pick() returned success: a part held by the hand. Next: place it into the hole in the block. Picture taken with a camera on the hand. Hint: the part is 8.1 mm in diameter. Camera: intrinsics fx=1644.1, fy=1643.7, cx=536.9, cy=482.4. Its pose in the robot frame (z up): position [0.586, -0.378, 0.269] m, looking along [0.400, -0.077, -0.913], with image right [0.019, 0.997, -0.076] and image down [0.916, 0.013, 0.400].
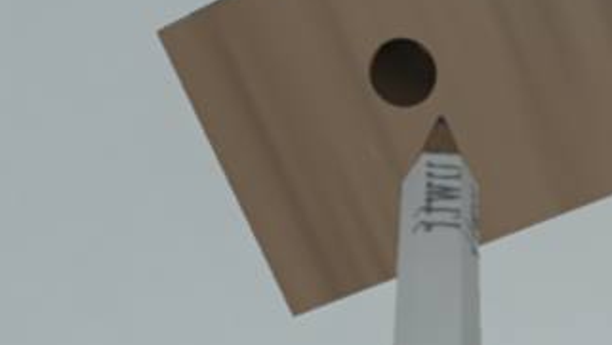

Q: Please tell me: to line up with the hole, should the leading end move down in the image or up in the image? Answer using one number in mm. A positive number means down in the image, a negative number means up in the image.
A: -3.2

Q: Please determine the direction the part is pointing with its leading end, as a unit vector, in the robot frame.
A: [-0.21, -0.11, -0.97]

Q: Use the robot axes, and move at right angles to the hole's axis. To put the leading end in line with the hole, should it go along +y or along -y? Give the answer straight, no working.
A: -y

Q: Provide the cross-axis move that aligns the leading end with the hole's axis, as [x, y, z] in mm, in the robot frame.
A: [-3.3, -6.3, 0.0]

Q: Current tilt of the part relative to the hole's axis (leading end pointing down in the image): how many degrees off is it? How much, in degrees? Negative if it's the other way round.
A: -12

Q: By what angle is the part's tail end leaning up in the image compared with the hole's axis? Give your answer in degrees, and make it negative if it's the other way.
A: -12

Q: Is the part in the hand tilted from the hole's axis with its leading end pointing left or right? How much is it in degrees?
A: 7° left

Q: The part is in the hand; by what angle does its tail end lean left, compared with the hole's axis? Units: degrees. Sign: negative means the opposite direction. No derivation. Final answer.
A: -7

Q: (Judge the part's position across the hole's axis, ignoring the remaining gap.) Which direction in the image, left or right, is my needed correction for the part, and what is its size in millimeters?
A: Left, 6.3 mm

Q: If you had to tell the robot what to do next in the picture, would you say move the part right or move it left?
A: I'd say move it left.
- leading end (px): x=441, y=118
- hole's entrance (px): x=402, y=72
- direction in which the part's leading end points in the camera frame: [-0.04, -0.58, 0.81]
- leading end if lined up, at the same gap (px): x=387, y=90
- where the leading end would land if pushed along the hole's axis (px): x=453, y=99
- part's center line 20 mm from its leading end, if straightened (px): x=417, y=155
